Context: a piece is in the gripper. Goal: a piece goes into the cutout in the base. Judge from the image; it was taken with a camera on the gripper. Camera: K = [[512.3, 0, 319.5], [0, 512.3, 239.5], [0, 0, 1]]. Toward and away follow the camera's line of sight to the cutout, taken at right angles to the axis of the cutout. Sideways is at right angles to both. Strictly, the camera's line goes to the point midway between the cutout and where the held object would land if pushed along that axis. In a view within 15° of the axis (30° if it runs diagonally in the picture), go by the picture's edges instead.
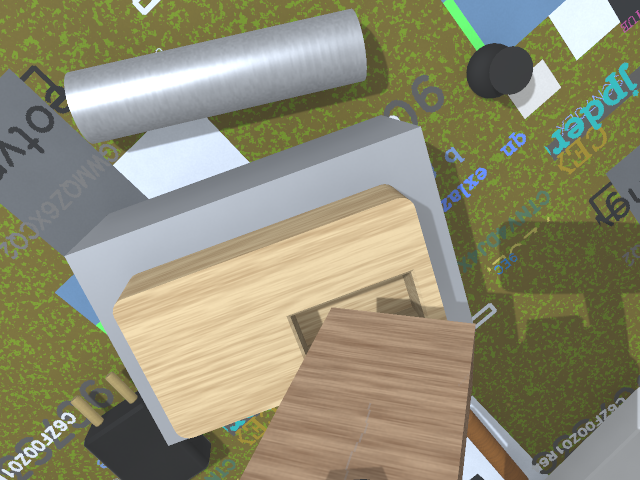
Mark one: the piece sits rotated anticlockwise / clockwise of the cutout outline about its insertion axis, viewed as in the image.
clockwise

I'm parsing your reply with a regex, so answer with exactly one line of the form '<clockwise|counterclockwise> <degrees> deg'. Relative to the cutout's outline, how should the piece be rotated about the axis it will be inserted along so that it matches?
counterclockwise 14 deg

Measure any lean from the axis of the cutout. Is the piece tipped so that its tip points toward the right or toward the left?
Its tip points toward the right.

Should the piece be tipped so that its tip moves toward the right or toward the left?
Its tip should move toward the left.

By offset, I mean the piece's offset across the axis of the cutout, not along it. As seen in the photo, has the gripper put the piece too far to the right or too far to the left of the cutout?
It has put it too far to the right.

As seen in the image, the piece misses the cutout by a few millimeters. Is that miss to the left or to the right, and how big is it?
To the right, 8 mm

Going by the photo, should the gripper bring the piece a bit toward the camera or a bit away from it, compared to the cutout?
A bit away from the camera, 2 mm.
